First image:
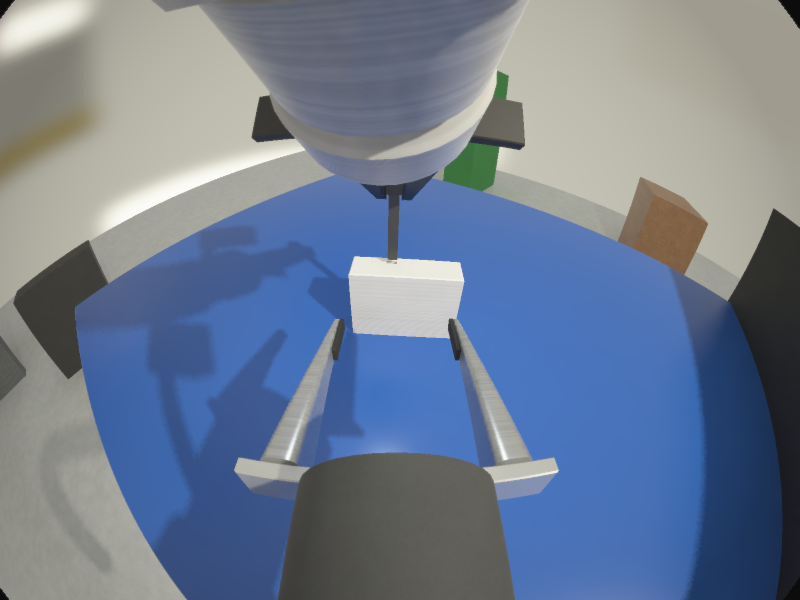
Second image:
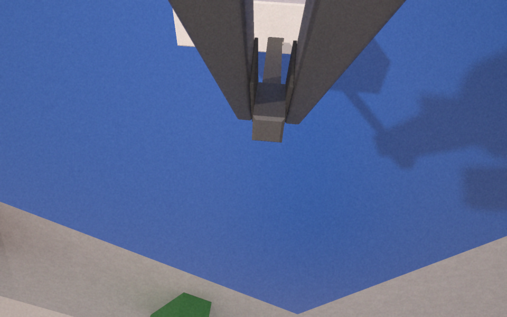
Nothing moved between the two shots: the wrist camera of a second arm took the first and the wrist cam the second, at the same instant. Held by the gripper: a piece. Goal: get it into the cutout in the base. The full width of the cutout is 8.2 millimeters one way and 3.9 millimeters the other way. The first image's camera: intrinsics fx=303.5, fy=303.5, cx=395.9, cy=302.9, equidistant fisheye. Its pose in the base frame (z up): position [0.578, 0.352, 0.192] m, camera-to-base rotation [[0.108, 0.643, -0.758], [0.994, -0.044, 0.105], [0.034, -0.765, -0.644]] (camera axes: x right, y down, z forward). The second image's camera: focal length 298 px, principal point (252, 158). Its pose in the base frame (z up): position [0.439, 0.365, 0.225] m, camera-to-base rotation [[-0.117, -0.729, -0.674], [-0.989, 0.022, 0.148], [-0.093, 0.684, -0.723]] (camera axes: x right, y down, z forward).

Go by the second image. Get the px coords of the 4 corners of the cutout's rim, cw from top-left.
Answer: (269, 36), (284, 37), (283, 45), (268, 44)
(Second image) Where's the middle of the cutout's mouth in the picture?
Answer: (276, 41)
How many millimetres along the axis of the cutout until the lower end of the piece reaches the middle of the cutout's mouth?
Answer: 4.6 mm
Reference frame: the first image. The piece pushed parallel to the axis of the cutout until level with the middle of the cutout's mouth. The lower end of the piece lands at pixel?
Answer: (392, 263)
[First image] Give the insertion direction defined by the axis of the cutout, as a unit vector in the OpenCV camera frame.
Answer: [-0.03, 0.76, 0.64]
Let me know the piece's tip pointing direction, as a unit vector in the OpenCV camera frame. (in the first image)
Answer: [-0.03, 0.76, 0.65]
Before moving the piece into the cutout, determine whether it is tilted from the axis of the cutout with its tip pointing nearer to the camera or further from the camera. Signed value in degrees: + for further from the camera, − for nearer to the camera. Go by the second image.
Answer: 0
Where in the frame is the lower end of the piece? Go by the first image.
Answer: (392, 258)
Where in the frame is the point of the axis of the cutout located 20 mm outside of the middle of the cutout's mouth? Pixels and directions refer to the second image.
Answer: (274, 57)
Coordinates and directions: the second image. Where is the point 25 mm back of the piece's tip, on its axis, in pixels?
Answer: (273, 61)
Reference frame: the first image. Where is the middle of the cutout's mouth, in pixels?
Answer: (391, 262)
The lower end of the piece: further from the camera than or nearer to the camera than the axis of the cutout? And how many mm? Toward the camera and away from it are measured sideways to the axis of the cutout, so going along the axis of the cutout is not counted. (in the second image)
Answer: 1.9 mm nearer
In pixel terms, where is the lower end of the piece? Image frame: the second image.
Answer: (274, 40)
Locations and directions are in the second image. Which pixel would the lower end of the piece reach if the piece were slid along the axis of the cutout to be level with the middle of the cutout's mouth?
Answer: (275, 37)
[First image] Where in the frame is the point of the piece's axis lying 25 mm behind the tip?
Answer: (393, 230)
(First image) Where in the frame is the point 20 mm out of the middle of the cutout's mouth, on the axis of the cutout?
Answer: (392, 240)
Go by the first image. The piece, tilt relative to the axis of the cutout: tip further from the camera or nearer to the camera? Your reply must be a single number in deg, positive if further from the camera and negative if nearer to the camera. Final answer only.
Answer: 0
